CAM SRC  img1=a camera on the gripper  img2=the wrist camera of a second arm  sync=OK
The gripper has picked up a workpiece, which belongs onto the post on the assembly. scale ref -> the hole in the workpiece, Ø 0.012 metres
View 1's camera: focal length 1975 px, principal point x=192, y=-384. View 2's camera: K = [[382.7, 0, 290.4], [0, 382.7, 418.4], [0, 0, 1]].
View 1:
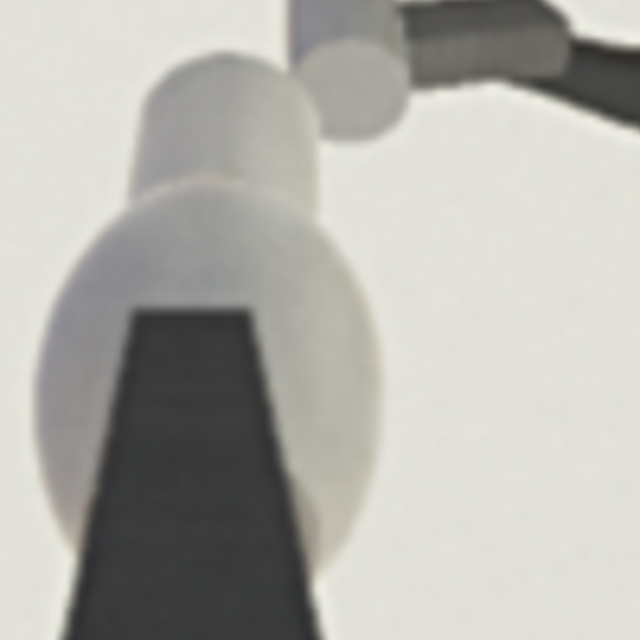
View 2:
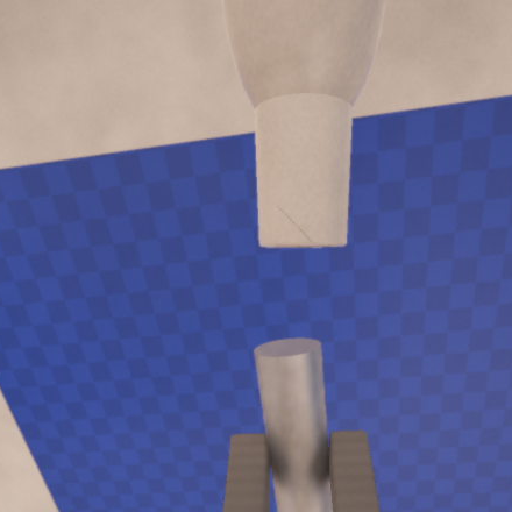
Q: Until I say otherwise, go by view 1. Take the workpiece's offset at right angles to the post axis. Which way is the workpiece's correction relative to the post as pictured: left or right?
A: Right

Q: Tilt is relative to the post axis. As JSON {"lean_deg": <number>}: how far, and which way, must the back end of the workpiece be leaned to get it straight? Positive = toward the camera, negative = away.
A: {"lean_deg": -5.9}

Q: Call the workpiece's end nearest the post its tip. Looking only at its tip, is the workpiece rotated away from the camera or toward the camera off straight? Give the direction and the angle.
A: Away from the camera, 5.9°

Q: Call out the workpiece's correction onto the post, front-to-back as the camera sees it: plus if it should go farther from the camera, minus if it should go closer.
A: +6 mm

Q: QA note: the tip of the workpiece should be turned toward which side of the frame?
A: Left

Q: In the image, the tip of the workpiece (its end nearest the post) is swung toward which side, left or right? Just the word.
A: right

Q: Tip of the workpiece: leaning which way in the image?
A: Right
